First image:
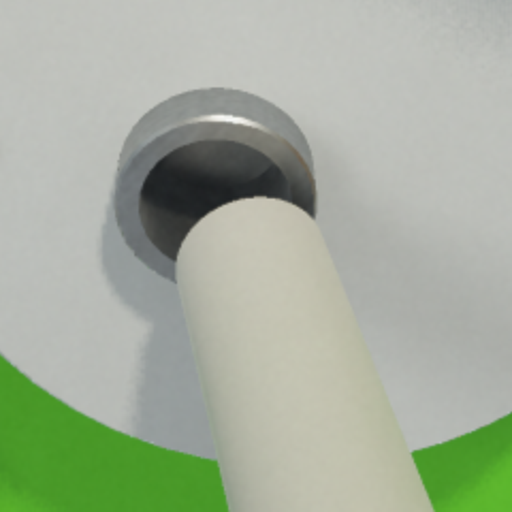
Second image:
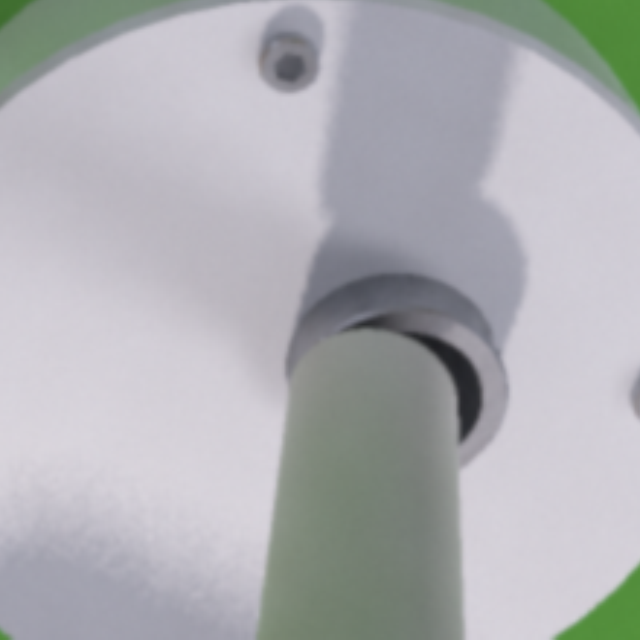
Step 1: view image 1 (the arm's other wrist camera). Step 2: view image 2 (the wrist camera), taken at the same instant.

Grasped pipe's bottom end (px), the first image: [251, 263]
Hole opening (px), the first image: [215, 206]
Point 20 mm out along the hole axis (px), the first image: [214, 320]
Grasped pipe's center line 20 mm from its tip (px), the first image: [290, 387]
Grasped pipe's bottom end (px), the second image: [371, 400]
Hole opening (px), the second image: [400, 402]
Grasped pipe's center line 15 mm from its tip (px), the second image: [367, 500]
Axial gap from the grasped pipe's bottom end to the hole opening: 5.1 mm
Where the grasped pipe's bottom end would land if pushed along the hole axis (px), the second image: [365, 370]
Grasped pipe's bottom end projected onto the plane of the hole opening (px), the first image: [250, 236]

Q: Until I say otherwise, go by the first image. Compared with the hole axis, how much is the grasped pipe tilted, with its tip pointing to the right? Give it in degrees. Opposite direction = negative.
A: -10

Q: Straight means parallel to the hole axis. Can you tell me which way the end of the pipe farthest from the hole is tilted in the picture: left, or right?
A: Right

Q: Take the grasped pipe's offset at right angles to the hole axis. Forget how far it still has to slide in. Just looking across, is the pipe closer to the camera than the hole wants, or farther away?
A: farther away

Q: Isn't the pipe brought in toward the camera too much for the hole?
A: No

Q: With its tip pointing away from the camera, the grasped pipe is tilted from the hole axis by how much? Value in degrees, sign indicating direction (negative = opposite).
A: -1

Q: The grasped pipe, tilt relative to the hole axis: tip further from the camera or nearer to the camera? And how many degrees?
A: 1 degree nearer
